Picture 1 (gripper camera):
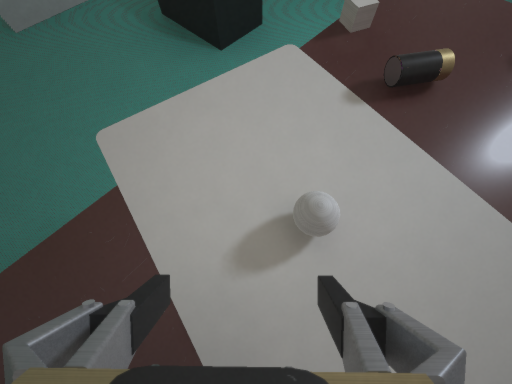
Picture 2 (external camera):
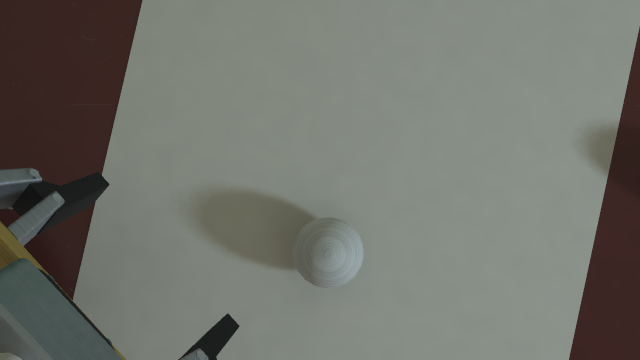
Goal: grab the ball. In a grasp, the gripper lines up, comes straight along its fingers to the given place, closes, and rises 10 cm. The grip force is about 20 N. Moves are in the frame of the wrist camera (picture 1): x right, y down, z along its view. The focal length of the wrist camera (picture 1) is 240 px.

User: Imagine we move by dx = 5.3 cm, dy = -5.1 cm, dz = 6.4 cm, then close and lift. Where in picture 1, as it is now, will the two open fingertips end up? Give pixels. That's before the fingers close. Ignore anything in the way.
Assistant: (260, 197) and (360, 197)

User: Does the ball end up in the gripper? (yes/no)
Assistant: yes
